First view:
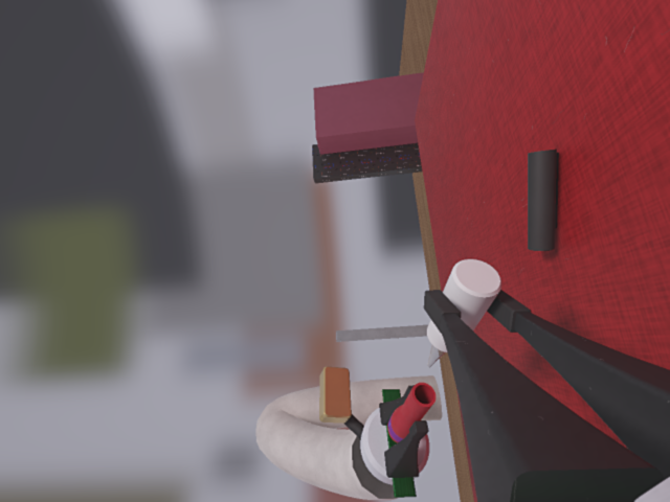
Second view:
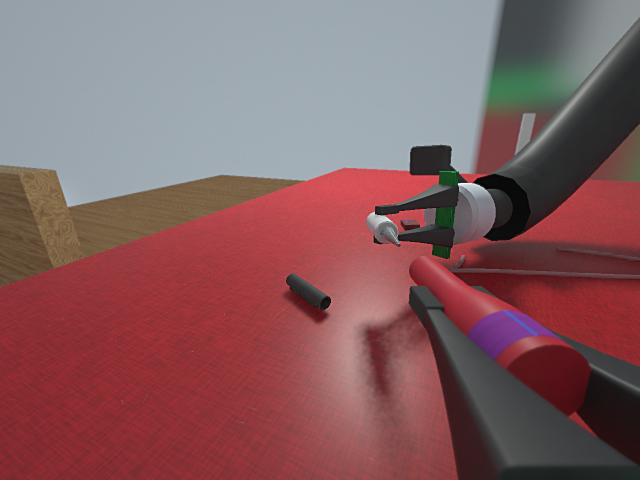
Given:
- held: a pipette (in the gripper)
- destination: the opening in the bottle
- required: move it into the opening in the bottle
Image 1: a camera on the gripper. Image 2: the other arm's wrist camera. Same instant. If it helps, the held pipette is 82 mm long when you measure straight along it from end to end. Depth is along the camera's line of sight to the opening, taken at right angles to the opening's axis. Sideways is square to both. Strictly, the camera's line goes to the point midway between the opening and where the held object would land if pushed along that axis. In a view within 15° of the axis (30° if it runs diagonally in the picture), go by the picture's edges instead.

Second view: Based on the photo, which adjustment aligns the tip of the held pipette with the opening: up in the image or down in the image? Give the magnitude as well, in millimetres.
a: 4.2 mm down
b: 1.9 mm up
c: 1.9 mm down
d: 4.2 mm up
a

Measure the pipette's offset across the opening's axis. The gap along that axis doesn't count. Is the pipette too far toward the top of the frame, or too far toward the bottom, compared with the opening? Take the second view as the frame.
Too far toward the top

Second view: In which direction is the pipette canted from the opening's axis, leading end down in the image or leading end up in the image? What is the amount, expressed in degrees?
1° down

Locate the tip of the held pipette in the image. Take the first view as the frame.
(429, 365)

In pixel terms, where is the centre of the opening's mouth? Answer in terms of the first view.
(423, 394)

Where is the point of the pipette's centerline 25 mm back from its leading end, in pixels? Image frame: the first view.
(440, 345)

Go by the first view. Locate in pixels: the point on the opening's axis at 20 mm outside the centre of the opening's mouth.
(431, 382)

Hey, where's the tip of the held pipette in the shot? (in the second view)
(399, 245)

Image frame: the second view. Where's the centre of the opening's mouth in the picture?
(423, 269)

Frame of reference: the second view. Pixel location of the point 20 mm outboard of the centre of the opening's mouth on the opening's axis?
(412, 258)

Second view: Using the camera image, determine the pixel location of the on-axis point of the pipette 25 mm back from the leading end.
(390, 236)

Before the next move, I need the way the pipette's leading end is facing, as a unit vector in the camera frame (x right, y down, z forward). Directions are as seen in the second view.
[0.00, 0.24, -0.97]

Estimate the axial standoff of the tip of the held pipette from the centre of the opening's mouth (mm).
35.6

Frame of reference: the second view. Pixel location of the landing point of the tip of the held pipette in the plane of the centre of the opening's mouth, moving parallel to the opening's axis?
(416, 262)

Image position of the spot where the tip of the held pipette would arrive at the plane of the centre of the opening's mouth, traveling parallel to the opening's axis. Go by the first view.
(416, 388)

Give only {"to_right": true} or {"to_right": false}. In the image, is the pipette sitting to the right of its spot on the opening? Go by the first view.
{"to_right": false}

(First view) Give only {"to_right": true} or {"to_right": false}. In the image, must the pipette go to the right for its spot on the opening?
{"to_right": true}
